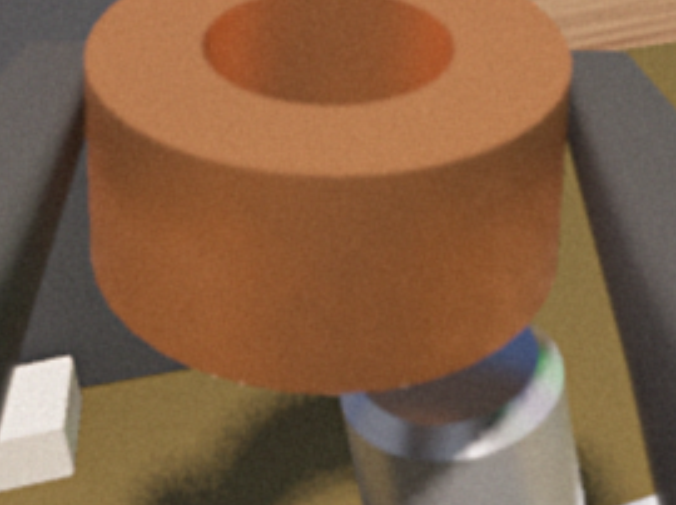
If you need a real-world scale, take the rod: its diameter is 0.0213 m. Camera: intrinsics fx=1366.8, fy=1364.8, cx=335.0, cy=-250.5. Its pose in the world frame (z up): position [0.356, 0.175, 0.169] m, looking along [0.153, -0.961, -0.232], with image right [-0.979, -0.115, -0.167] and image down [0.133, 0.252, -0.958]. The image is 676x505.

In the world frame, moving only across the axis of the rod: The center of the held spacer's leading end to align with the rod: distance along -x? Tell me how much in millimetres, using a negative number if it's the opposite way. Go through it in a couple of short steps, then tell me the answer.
Move right ≈ 9.1 mm, along [-0.98, -0.19, 0.00]
Move to the far side ≈ -0.4 mm, along [0.19, -0.98, 0.00]
x: 9.1 × -0.98 + -0.4 × 0.19 = -9.0 mm
So: +9.0
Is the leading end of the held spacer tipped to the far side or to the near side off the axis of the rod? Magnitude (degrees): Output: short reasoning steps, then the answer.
If it were straight, the held spacer would be seen about 58° from end-on
It's seen about 56° from end-on
Its back end leans 58 - 56 = 2° to the near side, so its leading end points to the far side
So: far side, 2°
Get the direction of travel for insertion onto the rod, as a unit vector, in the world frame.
[0.00, 0.00, -1.00]
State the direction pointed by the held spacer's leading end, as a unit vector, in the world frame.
[0.18, 0.00, -0.98]
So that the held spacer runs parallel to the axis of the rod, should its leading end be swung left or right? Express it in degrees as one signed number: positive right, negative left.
+10
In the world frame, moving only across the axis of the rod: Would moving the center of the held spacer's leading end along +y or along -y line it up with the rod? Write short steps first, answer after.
Move right ≈ 9.1 mm, along [-0.98, -0.19, 0.00]
Move to the far side ≈ -0.4 mm, along [0.19, -0.98, 0.00]
y: 9.1 × -0.19 + -0.4 × -0.98 = -1.3 mm
So: -y
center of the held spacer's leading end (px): (325, 232)
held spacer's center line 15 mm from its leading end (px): (327, 85)
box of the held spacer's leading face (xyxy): [92, 114, 557, 396]
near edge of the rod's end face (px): (462, 422)
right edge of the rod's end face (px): (536, 340)
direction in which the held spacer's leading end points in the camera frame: [-0.02, 0.97, 0.26]
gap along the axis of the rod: 15.3 mm
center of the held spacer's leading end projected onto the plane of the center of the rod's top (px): (352, 374)
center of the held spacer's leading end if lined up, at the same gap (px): (423, 216)
